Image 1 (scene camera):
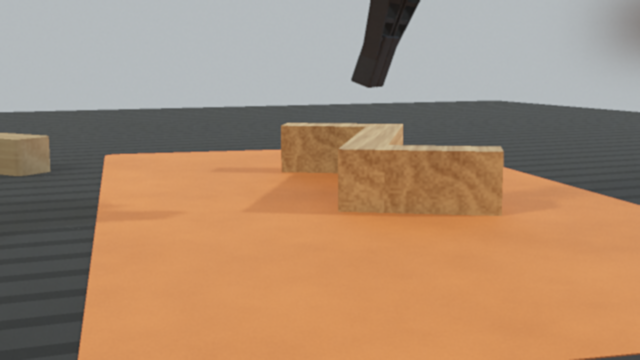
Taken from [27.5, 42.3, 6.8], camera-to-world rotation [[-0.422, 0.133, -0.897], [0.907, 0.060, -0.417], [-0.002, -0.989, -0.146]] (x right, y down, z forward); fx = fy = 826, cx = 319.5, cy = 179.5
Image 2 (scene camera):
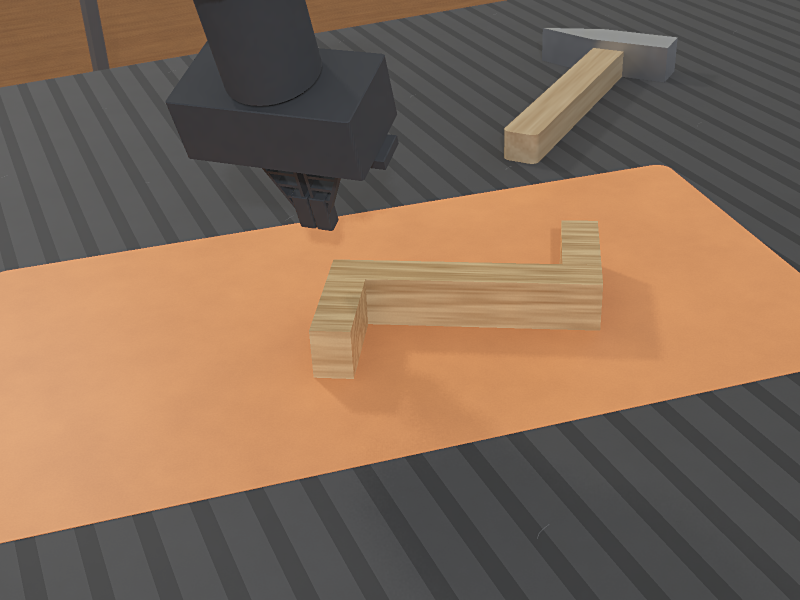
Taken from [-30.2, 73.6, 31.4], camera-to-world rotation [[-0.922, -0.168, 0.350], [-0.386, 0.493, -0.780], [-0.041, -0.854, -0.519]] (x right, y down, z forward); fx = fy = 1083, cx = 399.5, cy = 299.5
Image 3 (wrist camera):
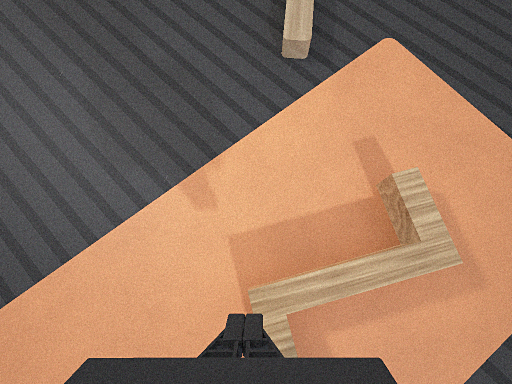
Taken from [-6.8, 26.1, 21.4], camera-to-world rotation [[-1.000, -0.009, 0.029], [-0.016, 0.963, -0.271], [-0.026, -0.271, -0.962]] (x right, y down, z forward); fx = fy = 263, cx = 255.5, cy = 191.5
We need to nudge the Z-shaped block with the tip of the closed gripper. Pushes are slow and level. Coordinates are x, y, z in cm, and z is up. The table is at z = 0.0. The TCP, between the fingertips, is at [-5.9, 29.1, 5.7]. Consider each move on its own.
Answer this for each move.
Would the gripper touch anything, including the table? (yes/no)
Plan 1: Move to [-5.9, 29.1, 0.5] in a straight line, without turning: yes
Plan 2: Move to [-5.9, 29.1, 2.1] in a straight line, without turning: yes
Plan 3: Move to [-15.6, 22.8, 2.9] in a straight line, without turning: no
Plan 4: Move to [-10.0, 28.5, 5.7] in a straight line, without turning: no
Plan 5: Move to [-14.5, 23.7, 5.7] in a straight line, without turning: no
